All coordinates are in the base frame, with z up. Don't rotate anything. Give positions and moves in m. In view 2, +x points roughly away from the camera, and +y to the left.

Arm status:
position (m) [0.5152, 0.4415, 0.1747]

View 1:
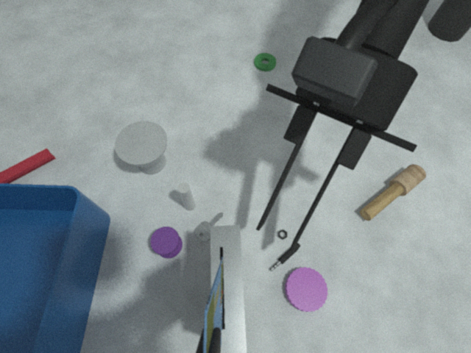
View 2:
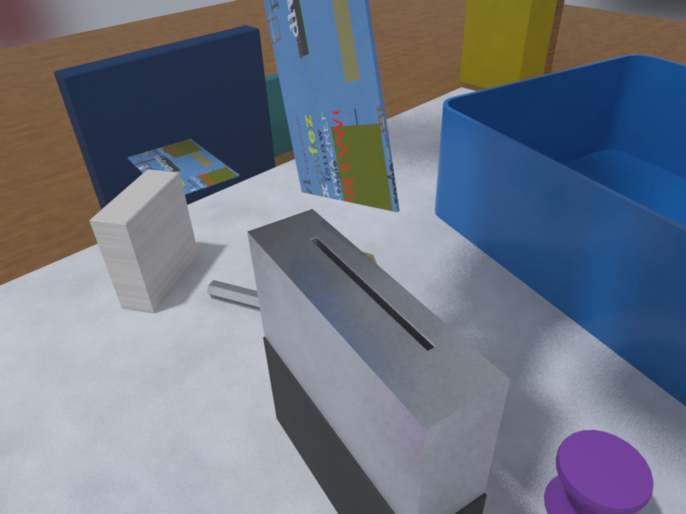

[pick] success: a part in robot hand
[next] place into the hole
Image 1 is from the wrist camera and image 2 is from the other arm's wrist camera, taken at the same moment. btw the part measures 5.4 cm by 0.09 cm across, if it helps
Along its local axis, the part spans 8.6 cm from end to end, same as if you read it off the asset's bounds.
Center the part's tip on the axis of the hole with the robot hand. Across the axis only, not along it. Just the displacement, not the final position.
[-0.0087, -0.0050, 0.0000]
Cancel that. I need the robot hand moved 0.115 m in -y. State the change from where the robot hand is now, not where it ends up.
[0.0000, -0.1150, 0.0000]
